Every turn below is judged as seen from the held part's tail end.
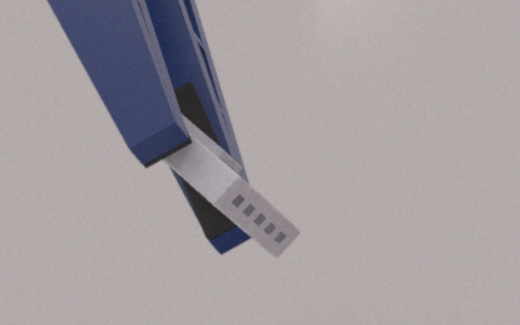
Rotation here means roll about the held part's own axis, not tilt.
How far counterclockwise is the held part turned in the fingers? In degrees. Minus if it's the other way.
-7
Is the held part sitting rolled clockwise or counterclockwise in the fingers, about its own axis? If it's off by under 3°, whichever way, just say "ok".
clockwise
